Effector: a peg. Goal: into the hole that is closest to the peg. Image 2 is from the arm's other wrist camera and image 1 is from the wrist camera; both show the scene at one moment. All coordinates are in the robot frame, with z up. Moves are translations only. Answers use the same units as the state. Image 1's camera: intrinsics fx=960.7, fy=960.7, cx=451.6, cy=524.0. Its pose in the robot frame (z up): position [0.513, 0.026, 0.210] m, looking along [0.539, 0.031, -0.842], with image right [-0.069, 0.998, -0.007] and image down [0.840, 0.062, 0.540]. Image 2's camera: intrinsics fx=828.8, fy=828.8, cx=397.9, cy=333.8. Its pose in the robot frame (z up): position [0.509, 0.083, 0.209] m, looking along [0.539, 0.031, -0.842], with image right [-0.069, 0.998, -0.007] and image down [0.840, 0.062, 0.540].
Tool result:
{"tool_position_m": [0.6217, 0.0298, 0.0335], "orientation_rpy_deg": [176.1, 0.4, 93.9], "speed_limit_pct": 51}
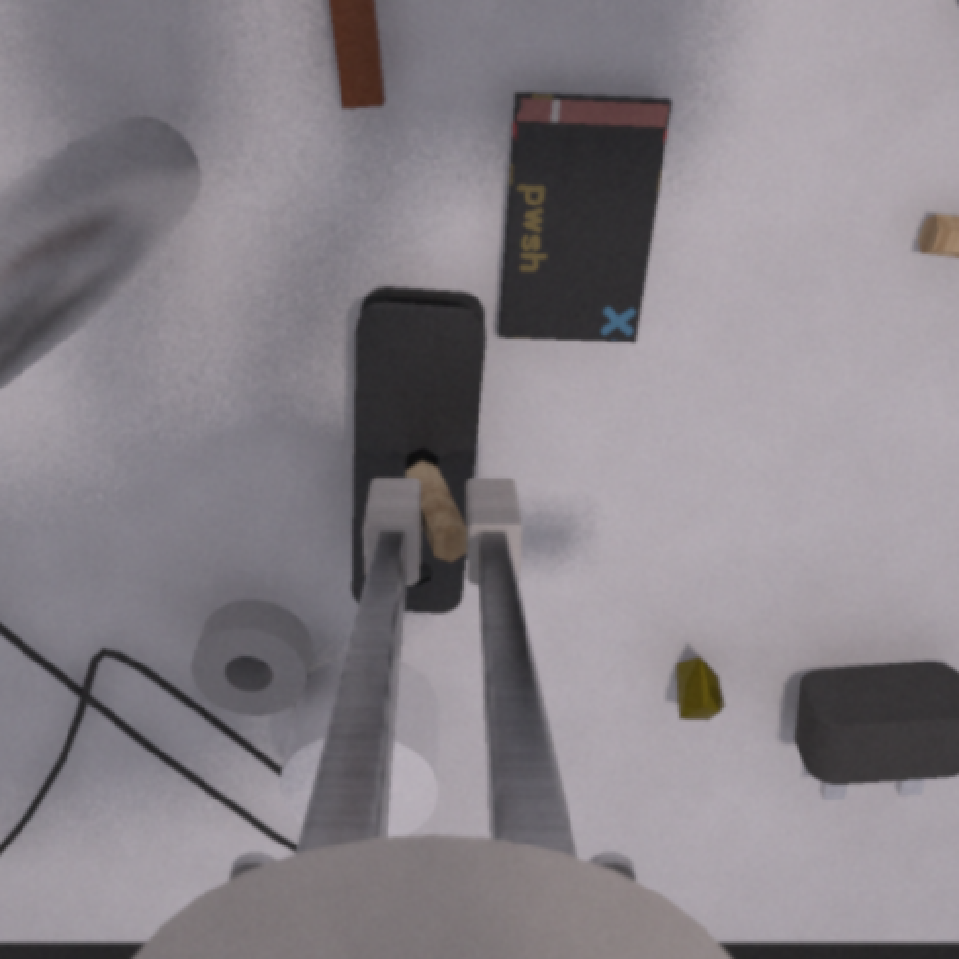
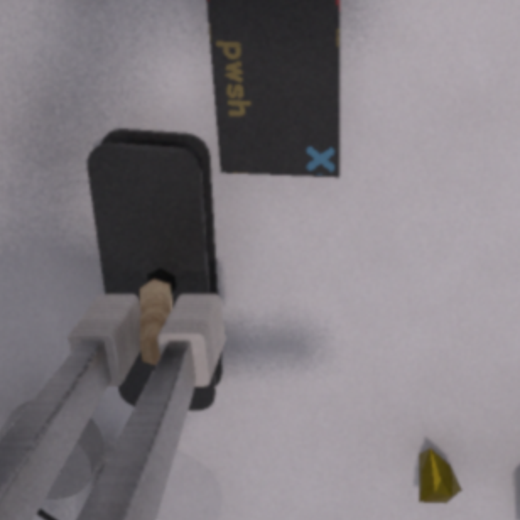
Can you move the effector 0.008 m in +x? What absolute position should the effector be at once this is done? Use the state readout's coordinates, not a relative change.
[0.6297, 0.0298, 0.0335]
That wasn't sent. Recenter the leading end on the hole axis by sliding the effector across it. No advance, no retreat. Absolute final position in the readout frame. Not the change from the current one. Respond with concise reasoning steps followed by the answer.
Now at [0.6217, 0.0298, 0.0335]
Move by [0.0000, -0.0001, 0.0000]
x: 0.6217 + 0.0000 = 0.6217
y: 0.0298 - 0.0001 = 0.0297
z: 0.0335 + 0.0000 = 0.0335
Answer: [0.6217, 0.0297, 0.0335]
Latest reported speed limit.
51%
